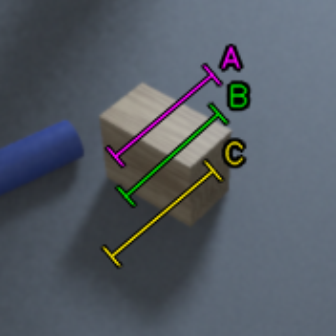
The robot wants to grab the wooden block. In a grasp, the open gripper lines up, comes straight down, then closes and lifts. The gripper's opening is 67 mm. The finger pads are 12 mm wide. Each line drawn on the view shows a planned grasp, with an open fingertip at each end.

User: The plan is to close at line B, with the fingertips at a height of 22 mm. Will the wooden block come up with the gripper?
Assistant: Yes.
